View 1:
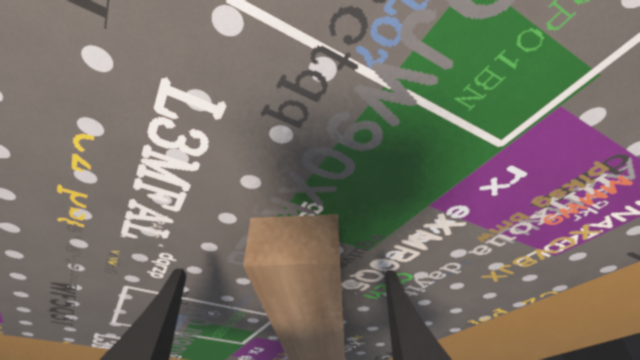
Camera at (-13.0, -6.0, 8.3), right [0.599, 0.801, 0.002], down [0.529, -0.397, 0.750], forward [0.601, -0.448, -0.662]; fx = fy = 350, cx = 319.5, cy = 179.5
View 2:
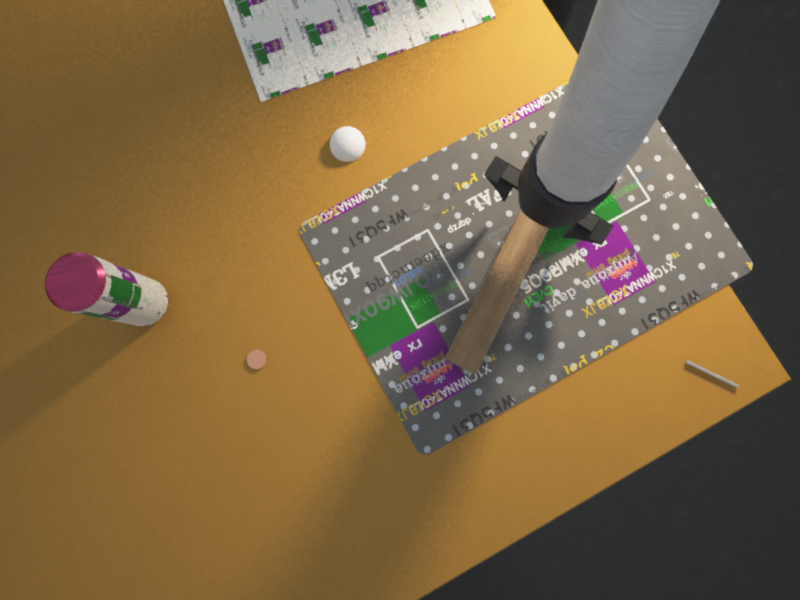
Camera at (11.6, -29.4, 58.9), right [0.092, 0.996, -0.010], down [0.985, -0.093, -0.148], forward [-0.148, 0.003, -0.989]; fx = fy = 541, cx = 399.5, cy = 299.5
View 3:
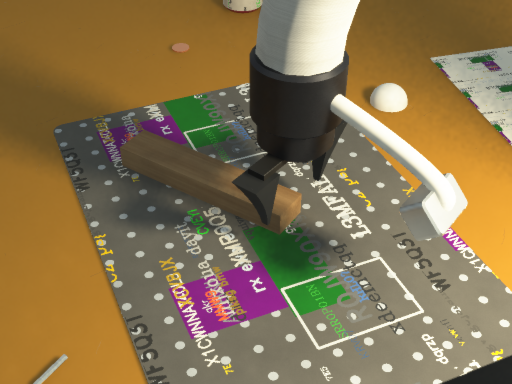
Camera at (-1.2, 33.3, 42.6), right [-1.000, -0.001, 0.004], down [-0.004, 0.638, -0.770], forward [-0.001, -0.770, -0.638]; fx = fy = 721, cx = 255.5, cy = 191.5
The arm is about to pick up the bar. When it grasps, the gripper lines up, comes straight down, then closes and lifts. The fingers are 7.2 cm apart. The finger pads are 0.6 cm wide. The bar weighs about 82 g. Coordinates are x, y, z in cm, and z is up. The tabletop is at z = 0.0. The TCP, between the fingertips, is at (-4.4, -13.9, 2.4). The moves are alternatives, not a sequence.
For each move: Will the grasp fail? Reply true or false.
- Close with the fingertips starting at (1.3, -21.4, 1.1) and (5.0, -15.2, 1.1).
false
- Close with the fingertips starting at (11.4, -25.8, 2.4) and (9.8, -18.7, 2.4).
true
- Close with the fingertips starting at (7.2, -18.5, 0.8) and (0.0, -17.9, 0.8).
true
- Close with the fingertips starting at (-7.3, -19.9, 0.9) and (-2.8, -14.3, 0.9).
true
